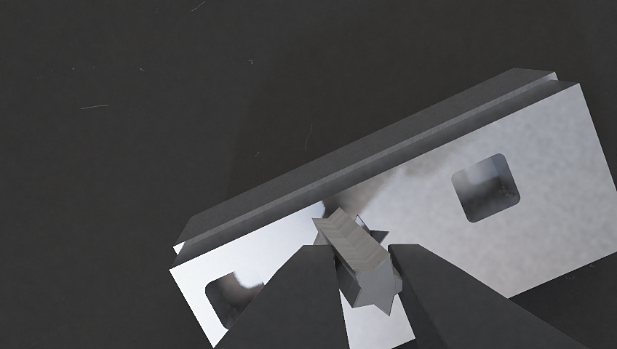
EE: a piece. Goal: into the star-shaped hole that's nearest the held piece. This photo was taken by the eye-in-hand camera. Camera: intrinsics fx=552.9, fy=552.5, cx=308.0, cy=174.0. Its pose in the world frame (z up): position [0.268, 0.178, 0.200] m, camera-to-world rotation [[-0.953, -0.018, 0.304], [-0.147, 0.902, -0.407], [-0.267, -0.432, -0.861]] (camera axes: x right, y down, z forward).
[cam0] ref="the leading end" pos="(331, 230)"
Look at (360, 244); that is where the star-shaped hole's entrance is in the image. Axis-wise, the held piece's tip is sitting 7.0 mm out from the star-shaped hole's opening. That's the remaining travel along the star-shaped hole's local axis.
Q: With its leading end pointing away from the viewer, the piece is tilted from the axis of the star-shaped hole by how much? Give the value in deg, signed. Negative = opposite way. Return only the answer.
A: 0.7

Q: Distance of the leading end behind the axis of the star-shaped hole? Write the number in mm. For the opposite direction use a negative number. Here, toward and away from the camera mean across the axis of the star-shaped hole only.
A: -8.9

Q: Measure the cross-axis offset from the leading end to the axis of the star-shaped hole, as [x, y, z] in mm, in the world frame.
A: [-8.2, 3.8, -6.7]

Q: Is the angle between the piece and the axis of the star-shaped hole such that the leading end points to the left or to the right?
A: left

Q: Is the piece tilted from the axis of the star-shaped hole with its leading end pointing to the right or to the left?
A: left

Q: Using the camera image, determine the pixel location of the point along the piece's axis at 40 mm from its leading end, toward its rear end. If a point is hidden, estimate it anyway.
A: (375, 281)

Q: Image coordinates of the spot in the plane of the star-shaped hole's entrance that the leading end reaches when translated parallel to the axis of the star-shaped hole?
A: (329, 223)

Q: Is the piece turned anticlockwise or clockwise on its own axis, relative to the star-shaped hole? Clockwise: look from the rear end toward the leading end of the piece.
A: clockwise

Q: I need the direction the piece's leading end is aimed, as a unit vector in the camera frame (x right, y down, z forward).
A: [-0.19, -0.16, 0.97]

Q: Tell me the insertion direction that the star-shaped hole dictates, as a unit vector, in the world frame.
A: [0.33, -0.60, -0.73]

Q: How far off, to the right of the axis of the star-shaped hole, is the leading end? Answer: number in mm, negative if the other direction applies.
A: -6.9

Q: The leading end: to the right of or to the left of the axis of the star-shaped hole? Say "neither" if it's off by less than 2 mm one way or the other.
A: left

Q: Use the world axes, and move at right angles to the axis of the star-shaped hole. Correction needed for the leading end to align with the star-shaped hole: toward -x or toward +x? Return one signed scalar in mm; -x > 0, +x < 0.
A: 8.2
